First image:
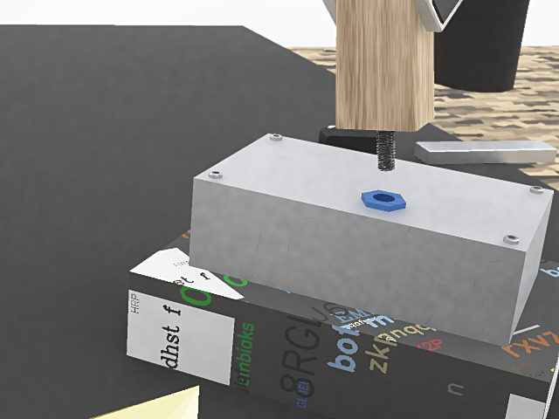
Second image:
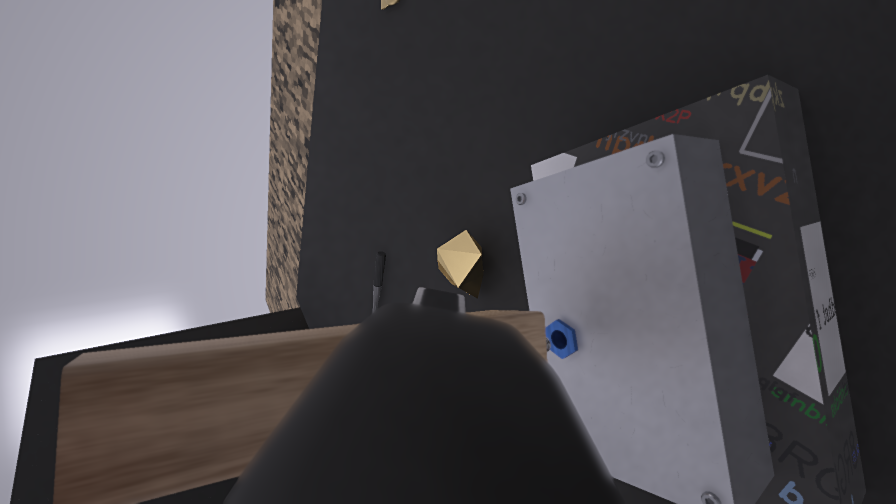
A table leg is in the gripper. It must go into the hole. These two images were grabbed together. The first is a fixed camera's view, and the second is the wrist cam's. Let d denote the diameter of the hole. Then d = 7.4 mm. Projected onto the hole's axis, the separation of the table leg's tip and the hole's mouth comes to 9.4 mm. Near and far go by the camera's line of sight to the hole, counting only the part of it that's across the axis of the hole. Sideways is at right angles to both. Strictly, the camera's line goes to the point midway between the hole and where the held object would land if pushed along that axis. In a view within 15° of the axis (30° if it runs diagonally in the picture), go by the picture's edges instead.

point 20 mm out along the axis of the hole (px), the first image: [391, 139]
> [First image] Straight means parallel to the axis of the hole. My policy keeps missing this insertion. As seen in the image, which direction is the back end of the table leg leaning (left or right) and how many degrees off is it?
Left, 7.5 degrees
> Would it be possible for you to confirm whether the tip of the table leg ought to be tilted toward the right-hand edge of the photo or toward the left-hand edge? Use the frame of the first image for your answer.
It ought to be tilted toward the left-hand edge.
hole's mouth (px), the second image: [558, 339]
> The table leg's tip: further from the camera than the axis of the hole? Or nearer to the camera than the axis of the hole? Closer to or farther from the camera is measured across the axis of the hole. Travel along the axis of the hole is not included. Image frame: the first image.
further
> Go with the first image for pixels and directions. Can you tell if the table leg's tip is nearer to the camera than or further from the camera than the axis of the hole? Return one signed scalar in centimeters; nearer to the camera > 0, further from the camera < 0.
-0.12
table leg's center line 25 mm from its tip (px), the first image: [385, 92]
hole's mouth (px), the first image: [383, 197]
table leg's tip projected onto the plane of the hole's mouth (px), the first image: [382, 196]
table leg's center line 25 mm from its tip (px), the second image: [495, 352]
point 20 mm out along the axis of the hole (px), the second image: [522, 353]
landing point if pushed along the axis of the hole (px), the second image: [560, 337]
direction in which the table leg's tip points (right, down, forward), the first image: [0.03, 0.96, 0.26]
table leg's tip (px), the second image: [544, 344]
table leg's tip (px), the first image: [386, 169]
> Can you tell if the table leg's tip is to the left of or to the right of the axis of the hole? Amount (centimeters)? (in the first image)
left, 0.05 cm
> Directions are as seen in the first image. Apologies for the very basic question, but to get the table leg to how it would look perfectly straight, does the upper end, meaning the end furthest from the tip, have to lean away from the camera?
No
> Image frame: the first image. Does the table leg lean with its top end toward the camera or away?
away
